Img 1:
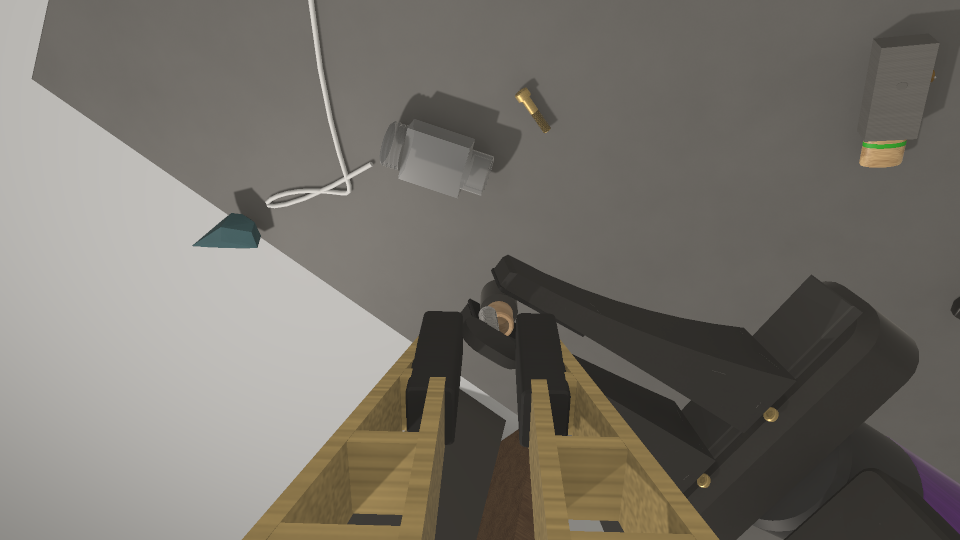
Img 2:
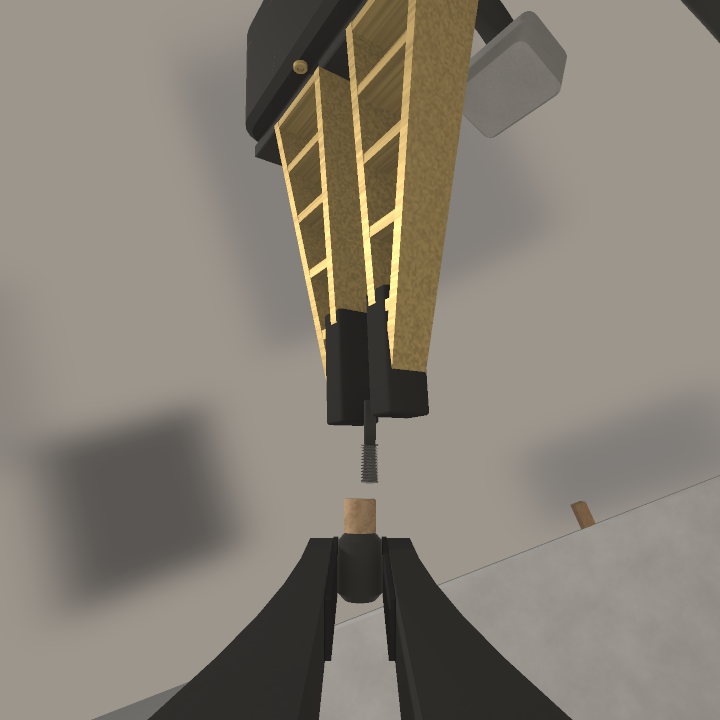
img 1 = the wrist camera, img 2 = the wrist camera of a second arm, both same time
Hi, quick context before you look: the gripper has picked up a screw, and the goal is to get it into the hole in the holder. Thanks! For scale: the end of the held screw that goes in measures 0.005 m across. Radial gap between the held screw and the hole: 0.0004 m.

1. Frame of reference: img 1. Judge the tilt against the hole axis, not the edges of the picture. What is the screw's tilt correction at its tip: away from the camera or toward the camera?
The tip needs 2.9° away from the camera.

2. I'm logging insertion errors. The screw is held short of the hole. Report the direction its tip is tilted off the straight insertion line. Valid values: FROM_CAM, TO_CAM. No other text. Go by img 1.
TO_CAM

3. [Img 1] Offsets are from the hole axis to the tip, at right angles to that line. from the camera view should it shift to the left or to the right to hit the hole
to the right

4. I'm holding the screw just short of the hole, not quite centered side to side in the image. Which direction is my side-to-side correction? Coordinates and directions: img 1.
Rightward.

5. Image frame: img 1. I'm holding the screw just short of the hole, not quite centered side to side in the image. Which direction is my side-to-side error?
Leftward.

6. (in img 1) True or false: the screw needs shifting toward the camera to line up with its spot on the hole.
False

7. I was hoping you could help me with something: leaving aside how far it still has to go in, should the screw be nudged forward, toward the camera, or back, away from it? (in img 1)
back

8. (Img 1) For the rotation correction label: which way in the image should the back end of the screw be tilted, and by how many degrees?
Left, 4.2°
